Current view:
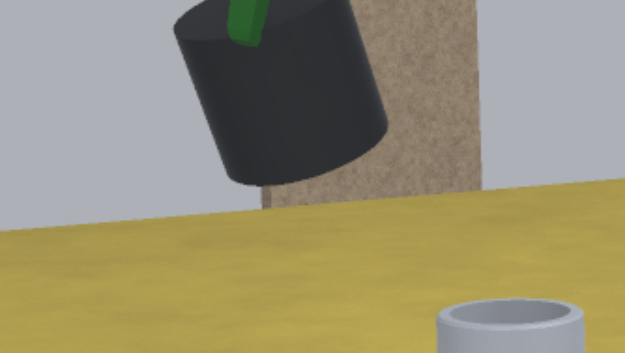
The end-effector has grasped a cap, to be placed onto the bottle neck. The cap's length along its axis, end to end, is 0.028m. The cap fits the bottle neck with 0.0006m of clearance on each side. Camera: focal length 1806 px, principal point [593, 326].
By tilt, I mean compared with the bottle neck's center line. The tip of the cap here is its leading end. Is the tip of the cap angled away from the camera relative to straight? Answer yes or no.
yes
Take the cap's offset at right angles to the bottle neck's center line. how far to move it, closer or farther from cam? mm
closer, 19.5 mm
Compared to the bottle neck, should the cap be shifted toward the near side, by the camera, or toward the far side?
Toward the near side, 19.5 mm.
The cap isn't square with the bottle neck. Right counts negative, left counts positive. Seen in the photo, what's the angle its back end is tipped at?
14°
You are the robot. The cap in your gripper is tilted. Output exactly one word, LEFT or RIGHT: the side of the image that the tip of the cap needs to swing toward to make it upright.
LEFT
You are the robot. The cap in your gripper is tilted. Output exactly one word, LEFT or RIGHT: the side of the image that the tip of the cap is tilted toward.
RIGHT
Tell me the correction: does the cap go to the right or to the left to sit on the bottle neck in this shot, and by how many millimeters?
To the right, 34.8 millimeters
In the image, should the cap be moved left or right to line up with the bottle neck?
Right
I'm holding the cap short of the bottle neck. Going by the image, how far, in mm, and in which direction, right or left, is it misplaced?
34.8 mm, left
